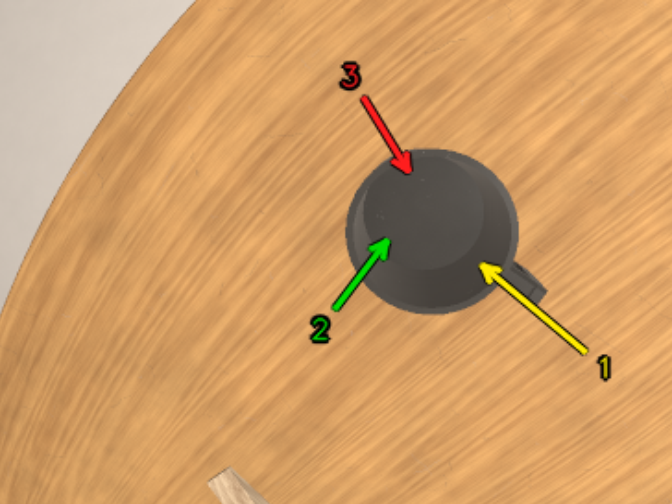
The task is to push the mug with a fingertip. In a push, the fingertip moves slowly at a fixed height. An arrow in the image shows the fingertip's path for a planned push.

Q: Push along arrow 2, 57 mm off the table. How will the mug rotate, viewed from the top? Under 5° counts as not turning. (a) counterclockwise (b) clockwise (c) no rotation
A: b

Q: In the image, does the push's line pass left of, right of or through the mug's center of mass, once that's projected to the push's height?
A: Left of it

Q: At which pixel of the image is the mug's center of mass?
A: [436, 225]

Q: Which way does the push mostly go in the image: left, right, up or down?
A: up
